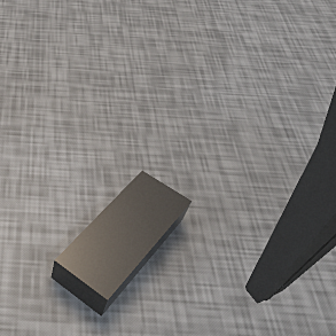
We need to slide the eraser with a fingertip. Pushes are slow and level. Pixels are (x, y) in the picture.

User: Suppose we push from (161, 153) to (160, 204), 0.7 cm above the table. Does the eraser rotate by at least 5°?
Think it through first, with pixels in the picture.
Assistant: In the picture, it goes mostly down.
The center of mass is at (123, 238).
The push's line passes right of the center of mass.
Pushing down, right of the center of mass, turns it clockwise.
Answer: Yes.
